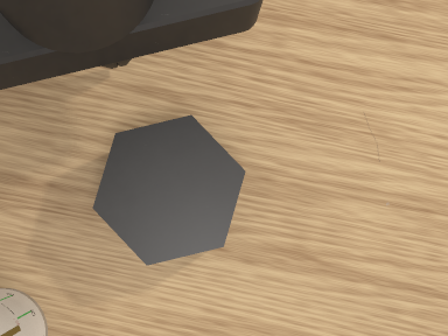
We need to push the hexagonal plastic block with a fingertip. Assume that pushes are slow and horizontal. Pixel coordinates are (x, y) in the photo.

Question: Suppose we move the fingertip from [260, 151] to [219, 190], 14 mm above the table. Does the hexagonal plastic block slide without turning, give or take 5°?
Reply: No.
